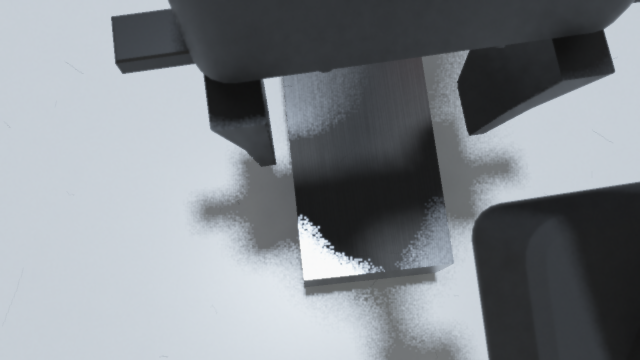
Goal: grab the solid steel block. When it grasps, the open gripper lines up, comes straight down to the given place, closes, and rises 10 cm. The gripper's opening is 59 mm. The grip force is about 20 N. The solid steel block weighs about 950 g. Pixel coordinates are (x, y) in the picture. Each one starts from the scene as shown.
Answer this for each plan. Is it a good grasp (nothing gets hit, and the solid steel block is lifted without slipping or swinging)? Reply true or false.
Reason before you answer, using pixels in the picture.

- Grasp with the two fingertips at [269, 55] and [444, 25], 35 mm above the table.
Way in: clear.
Between the pads: nothing. They close 4 mm short of it.
Answer: false

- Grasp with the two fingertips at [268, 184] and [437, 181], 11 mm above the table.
Way in: clear.
The fingers overlap it by 20 mm from their tips.
Width at the pads: 47 mm
Once gripped, the pads press on it head-on.
Weight: about 950 g
Center of mass: [358, 154], 9 mm horizontally from the middle of where it's gripped
The pads can hold that.
Answer: true

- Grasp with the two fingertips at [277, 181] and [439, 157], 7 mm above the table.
Way in: clear.
The fingers overlap it by 24 mm from their tips.
Width at the pads: 47 mm
Once gripped, the pads press on it head-on.
Weight: about 950 g
Center of mass: [358, 154], 4 mm horizontally from the middle of where it's gripped
The pads can hold that.
Answer: true

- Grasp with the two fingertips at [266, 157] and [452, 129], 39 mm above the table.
Way in: clear.
Between the pads: nothing. They close 8 mm short of it.
Answer: false

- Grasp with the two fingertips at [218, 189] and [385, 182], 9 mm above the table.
Way in: a finger hits the solid steel block at [396, 188].
Answer: false
